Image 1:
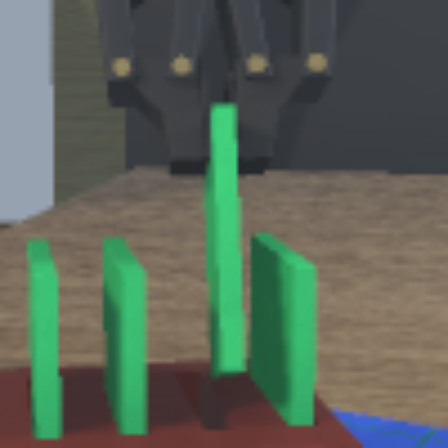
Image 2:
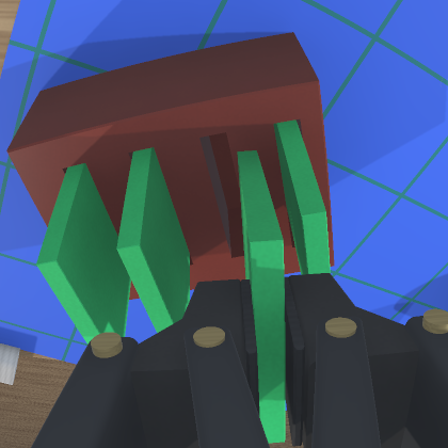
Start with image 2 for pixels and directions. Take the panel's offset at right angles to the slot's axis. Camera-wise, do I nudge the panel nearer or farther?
nearer

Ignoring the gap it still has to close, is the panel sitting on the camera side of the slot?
No

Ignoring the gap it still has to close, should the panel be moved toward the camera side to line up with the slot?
Yes

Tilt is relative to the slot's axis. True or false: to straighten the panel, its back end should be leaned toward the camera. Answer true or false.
false

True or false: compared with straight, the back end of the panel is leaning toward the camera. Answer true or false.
true

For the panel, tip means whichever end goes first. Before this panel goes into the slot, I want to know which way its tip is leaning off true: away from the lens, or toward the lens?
Away from the lens

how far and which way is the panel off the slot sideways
6 mm right

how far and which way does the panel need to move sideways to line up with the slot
6 mm left

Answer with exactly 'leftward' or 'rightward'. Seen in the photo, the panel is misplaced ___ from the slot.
rightward

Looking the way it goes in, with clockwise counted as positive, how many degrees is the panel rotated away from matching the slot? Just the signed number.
+7
